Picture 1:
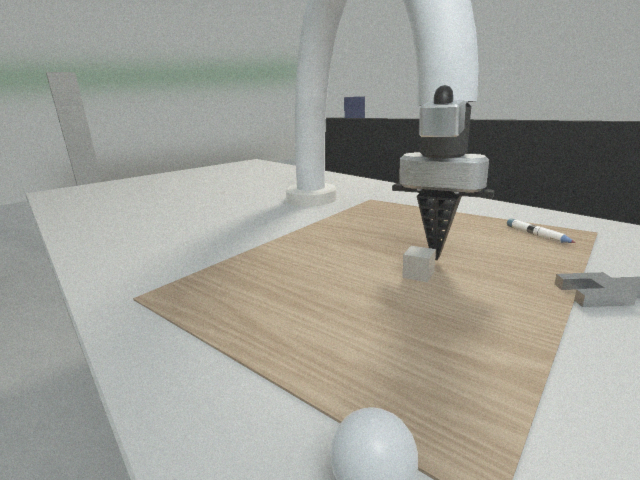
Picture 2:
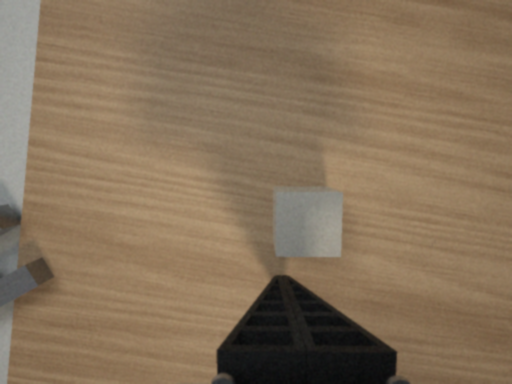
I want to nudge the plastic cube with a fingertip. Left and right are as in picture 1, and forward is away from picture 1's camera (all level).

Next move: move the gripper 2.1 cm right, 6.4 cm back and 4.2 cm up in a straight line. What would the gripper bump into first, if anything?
Nothing
